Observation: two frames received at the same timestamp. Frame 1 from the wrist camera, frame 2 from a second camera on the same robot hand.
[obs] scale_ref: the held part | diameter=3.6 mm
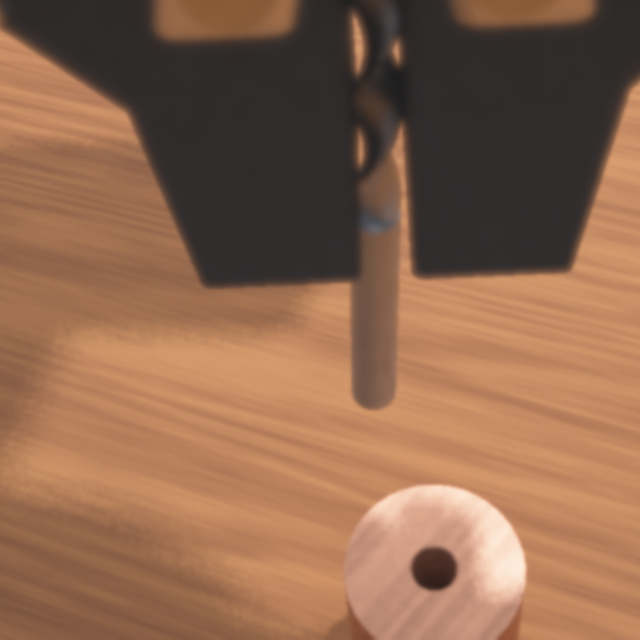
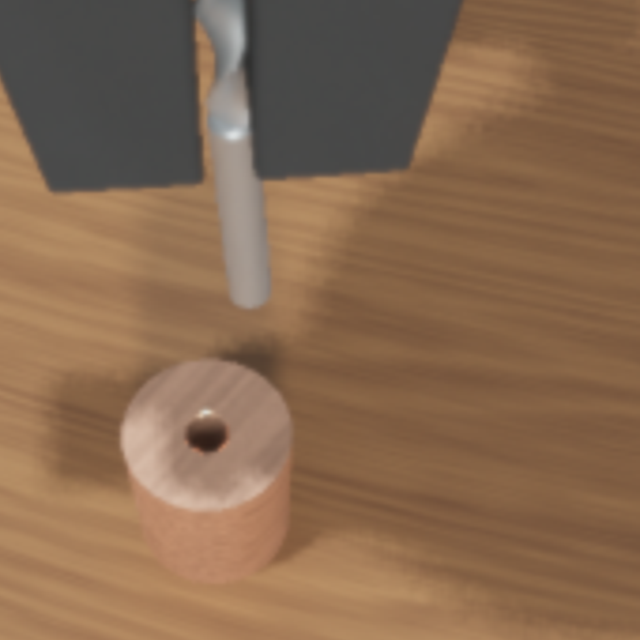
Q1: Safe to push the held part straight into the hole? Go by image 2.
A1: Not yet. Tilt the held part's upper end 2° to the right, pivoting on its lower end. Shift the held part 4.8 mm to the left and 1.3 mm away from the viewer. Then guide it straight in.

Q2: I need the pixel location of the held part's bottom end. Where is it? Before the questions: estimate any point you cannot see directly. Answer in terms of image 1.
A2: (373, 393)

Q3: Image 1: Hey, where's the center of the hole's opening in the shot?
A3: (434, 568)

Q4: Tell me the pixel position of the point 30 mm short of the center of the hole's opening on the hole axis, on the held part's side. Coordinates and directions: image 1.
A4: (433, 401)

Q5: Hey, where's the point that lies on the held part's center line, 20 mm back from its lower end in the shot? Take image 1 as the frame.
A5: (374, 238)

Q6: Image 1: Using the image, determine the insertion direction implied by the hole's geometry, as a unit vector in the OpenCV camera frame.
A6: [0.04, 0.70, 0.71]

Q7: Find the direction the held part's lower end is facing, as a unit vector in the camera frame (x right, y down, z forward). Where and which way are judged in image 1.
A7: [0.00, 0.71, 0.71]

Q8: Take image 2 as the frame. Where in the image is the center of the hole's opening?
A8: (206, 432)

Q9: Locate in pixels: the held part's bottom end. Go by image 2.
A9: (250, 291)

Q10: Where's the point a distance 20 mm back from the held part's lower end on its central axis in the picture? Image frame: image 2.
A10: (235, 144)

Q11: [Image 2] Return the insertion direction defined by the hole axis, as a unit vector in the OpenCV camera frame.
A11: [0.04, 0.70, 0.71]

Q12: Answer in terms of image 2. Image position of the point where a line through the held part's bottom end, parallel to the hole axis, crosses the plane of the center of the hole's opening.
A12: (253, 441)

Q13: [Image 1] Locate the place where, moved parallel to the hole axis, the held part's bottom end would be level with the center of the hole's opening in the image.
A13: (384, 557)

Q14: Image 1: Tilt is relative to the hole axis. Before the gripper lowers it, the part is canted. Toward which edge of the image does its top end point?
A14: Right

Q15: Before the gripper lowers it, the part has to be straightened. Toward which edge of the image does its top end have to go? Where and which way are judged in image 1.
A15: Left

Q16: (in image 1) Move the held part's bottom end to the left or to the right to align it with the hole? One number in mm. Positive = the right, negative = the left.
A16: 4.8
